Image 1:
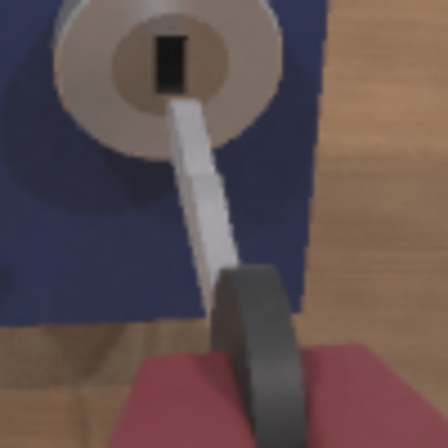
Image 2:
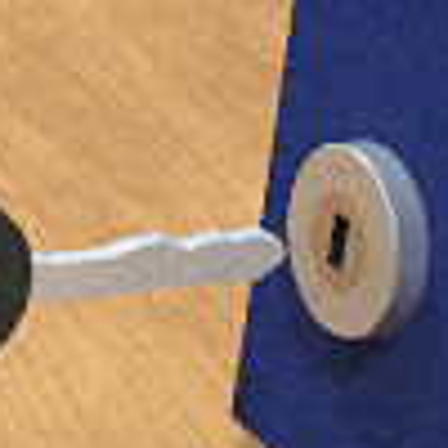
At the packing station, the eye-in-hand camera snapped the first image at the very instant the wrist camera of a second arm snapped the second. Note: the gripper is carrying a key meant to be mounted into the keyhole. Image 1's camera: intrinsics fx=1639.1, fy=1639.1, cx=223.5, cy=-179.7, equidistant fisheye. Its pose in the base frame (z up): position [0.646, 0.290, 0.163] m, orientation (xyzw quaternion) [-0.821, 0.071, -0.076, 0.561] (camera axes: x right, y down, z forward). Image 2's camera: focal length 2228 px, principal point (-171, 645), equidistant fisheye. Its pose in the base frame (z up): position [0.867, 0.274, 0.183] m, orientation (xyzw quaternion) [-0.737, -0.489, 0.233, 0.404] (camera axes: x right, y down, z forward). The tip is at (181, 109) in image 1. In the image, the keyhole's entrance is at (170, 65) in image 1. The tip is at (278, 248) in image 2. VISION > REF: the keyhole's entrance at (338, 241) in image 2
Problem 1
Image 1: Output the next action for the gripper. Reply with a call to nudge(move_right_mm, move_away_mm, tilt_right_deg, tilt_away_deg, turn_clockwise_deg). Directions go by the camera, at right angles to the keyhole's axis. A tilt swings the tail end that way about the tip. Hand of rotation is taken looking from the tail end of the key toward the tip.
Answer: nudge(-0.1, -0.1, 0, 0, 0)
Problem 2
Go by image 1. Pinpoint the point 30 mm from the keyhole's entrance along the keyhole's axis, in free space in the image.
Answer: (210, 233)
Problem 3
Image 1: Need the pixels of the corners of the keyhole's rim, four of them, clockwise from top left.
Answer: (155, 36), (187, 35), (184, 94), (153, 95)
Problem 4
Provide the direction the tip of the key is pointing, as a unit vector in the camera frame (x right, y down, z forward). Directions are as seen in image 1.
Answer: [-0.15, -0.36, 0.92]
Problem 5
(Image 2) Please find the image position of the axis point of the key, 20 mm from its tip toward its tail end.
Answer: (132, 263)
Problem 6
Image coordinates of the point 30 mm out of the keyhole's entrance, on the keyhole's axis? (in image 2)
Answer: (121, 263)
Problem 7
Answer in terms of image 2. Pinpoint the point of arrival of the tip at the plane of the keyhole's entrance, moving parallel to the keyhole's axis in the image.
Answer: (339, 242)
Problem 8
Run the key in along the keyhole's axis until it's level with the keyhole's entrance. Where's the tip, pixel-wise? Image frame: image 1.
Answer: (171, 66)
